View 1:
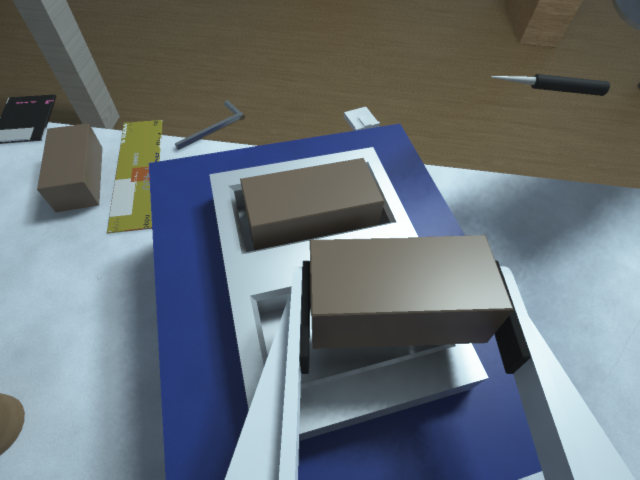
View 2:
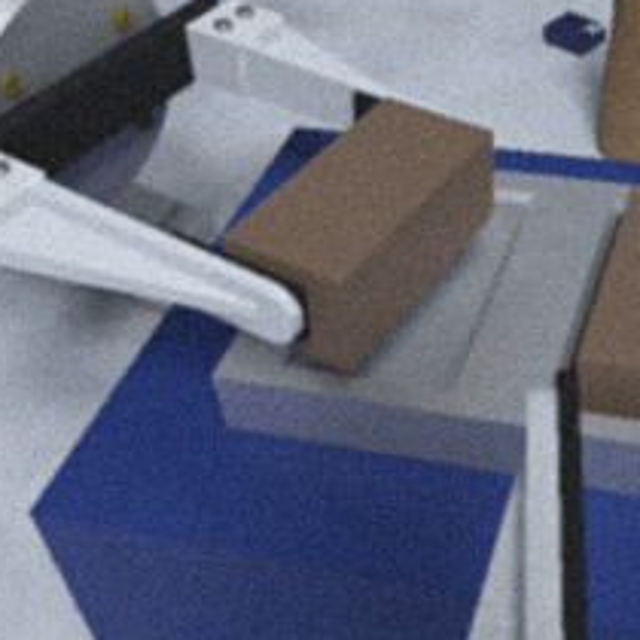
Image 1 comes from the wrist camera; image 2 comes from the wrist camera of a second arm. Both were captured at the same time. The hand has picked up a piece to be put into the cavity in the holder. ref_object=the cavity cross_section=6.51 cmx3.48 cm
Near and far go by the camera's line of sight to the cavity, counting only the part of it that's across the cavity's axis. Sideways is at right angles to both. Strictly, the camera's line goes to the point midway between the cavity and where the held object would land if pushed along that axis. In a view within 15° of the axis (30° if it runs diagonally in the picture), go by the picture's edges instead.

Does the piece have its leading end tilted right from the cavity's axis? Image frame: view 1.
Yes
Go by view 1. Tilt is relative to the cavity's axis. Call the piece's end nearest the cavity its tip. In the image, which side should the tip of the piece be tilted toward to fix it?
Left
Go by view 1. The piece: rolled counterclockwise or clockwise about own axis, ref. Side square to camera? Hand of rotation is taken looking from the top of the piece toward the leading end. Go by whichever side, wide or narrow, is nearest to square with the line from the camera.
Counterclockwise
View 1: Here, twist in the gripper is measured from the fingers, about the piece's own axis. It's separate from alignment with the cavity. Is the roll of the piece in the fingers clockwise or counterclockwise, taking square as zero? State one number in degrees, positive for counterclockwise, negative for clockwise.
+2
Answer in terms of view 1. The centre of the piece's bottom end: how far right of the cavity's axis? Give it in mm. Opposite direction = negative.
+13.2
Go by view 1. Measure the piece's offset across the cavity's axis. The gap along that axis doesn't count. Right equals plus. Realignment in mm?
-13.2 mm
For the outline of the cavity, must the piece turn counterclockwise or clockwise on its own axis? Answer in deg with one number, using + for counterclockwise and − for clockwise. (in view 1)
+14
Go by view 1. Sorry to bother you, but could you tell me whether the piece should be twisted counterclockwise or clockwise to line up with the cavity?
Counterclockwise
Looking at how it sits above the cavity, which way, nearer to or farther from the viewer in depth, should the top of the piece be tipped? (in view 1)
Toward the viewer
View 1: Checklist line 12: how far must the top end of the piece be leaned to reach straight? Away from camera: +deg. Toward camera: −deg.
-3°
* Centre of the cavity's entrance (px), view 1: [350, 320]
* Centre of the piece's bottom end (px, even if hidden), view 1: [393, 309]
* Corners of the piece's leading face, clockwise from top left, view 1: [312, 279], [464, 275], [484, 342], [313, 348]
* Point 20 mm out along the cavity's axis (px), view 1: [356, 296]
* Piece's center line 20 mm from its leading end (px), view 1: [403, 278]
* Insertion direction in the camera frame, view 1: [-0.04, 0.56, 0.83]
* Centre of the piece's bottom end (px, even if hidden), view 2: [372, 268]
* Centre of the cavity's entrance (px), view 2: [417, 273]
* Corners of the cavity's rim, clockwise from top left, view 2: [392, 181], [526, 197], [447, 384], [292, 360]
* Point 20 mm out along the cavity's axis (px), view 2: [406, 204]
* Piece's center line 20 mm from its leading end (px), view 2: [366, 194]
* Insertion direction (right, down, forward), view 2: [0.06, 0.74, 0.67]
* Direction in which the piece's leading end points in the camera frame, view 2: [-0.02, 0.74, 0.67]
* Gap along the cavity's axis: 12.0 mm
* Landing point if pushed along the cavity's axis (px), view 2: [379, 309]
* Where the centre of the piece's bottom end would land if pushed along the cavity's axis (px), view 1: [387, 322]
